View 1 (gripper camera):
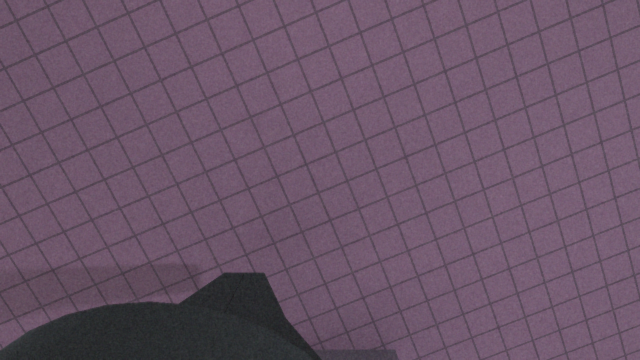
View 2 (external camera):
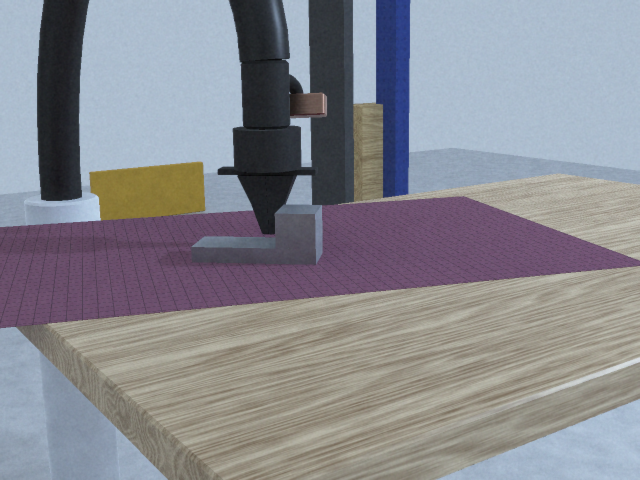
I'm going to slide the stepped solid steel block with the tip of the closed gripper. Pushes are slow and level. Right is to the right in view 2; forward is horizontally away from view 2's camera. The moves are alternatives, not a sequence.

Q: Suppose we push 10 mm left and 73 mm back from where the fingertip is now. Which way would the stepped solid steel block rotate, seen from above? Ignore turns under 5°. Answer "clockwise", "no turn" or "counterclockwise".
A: counterclockwise

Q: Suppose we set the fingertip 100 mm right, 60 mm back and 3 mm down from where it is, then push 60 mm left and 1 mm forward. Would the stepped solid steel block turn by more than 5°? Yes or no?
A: No

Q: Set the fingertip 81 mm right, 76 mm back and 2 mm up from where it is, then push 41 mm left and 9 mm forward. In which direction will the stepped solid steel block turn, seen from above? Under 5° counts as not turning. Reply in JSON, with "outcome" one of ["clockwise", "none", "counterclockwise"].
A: {"outcome": "none"}

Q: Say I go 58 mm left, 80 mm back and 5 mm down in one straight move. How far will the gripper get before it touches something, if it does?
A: About 33 mm

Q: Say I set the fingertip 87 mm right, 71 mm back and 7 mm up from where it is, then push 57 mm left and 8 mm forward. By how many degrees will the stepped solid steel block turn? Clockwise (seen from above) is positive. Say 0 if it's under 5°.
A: 0

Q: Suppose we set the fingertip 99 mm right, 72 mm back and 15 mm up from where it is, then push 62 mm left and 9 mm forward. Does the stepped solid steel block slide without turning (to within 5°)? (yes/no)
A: yes

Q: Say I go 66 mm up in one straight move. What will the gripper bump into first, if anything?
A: Nothing

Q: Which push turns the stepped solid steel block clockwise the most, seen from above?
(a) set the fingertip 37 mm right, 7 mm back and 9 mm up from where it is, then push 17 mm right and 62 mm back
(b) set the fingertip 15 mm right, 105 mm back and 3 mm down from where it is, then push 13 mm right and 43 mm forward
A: (a)

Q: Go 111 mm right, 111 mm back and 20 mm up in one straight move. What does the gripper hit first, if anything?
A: The stepped solid steel block

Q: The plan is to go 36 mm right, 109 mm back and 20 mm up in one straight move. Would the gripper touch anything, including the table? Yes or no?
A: Yes
